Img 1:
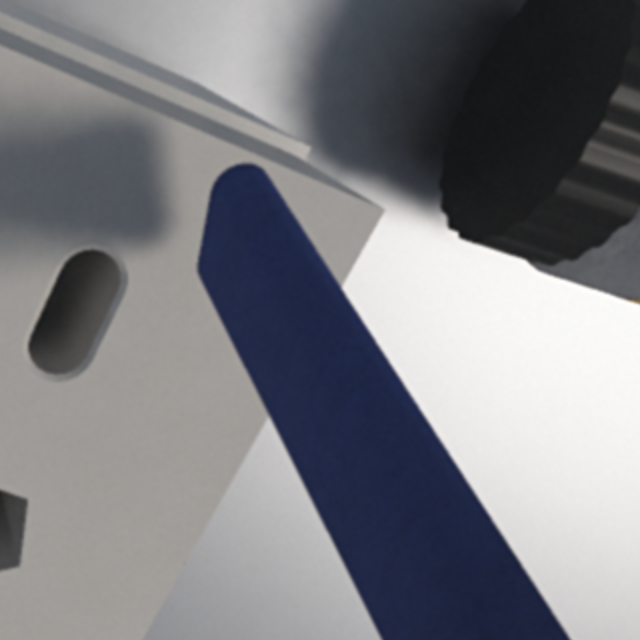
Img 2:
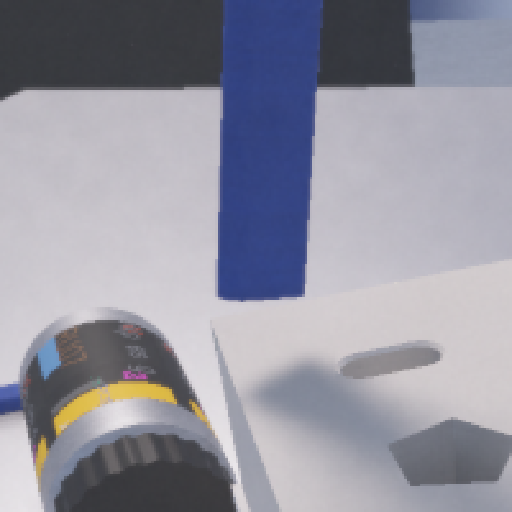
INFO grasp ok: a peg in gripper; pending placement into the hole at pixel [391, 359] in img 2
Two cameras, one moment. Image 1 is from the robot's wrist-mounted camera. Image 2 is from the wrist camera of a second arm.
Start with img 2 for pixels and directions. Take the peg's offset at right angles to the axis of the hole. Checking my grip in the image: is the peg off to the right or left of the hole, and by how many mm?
Left, 15.4 mm

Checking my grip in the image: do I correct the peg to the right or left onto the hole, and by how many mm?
Right, 15.4 mm

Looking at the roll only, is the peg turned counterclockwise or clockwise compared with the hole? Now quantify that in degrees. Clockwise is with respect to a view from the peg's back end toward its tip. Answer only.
Counterclockwise, 23°

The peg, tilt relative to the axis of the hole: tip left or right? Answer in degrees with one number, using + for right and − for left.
-11

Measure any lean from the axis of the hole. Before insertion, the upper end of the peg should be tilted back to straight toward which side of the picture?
Left

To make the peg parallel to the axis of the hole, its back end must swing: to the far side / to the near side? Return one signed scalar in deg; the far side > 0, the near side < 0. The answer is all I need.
-11

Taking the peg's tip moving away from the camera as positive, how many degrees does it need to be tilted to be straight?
11°

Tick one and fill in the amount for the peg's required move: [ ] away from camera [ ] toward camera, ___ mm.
Toward camera, 4.7 mm

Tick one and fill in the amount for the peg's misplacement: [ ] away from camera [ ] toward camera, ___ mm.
Away from camera, 4.7 mm
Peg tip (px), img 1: (232, 227)
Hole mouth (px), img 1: (74, 315)
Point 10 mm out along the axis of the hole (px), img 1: (91, 347)
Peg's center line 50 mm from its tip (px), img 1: (459, 625)
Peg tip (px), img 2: (260, 295)
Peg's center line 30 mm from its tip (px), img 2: (272, 35)
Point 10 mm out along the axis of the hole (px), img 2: (384, 285)
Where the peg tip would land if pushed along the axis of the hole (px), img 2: (271, 358)
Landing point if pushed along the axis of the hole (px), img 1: (207, 205)
